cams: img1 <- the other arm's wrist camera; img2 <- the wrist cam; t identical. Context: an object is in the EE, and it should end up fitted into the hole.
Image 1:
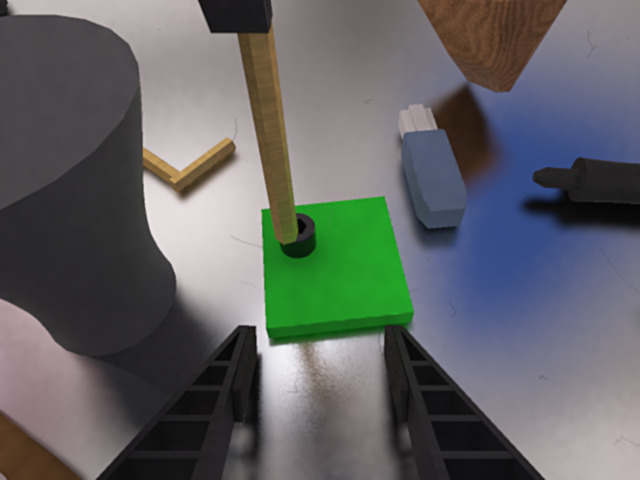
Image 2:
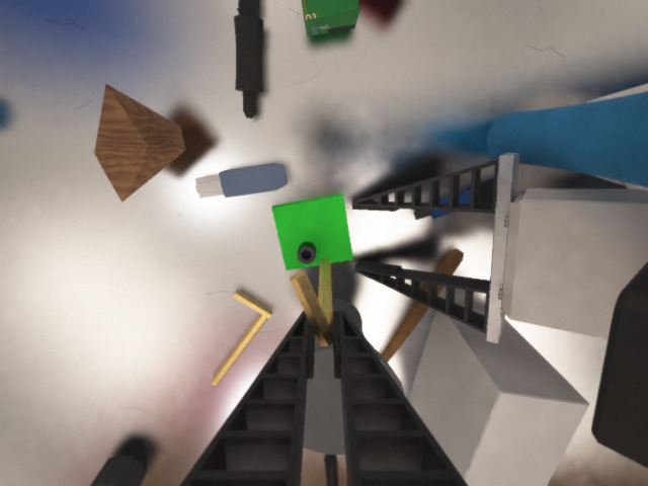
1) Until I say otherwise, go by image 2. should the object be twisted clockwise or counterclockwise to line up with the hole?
clockwise
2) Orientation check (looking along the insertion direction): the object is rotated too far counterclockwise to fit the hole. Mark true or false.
True
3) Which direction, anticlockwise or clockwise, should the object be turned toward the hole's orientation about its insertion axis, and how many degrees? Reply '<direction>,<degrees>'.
clockwise,12
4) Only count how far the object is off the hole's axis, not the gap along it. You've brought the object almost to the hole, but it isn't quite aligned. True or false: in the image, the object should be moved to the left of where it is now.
True
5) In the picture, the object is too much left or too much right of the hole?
Too much right
